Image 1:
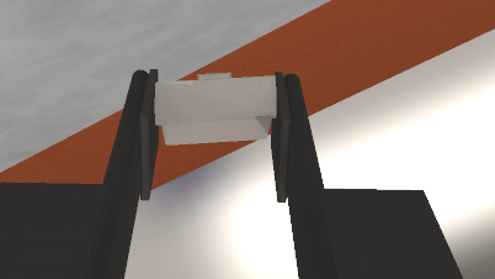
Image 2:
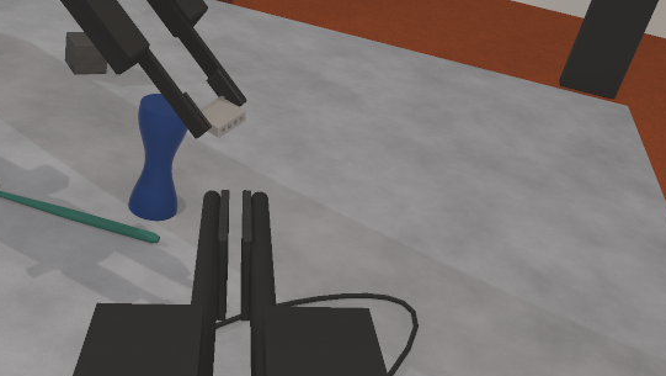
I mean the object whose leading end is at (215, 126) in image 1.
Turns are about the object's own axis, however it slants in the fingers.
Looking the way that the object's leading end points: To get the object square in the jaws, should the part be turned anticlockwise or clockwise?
Clockwise
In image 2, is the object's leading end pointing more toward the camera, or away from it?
Toward
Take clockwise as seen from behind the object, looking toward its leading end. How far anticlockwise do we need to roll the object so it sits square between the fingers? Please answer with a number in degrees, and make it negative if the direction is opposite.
-5
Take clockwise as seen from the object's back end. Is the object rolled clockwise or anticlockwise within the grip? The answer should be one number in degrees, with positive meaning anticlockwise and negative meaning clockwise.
5
